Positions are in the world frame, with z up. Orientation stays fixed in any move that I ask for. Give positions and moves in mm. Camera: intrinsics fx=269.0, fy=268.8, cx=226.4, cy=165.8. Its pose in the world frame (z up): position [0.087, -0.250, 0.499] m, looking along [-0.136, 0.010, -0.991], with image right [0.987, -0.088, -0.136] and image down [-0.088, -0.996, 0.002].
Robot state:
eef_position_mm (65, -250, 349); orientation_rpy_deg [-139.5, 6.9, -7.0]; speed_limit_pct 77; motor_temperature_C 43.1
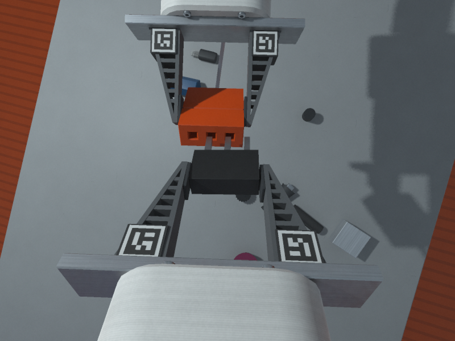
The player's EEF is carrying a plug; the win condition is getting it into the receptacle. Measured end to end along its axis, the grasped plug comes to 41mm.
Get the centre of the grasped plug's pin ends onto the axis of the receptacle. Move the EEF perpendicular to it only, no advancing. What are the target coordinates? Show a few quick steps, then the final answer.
Now at (65, -250, 349)
Move by (-11, 1, 1)
x: 65 - 11 = 54
y: -250 + 1 = -249
z: 349 + 1 = 350
So: (54, -249, 350)
